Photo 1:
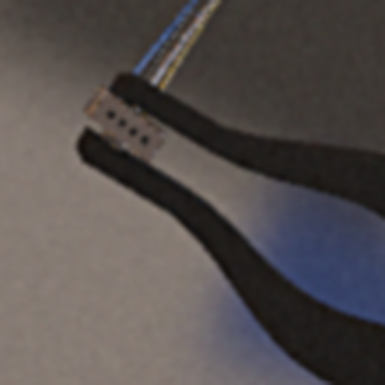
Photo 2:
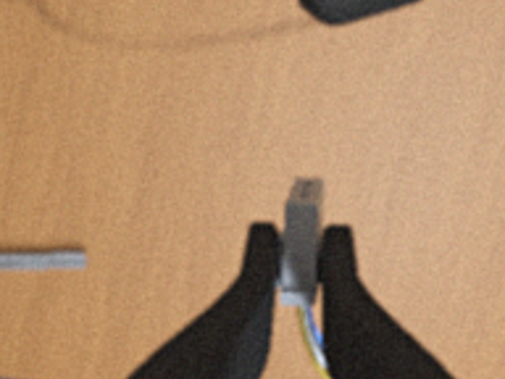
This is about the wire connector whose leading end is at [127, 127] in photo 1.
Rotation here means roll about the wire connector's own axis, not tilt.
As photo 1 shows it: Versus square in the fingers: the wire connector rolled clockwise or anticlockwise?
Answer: clockwise

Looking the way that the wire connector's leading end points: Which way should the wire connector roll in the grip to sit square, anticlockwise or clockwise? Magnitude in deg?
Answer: clockwise, 5.8°

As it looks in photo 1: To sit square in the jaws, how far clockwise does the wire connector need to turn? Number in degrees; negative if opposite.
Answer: -5.8
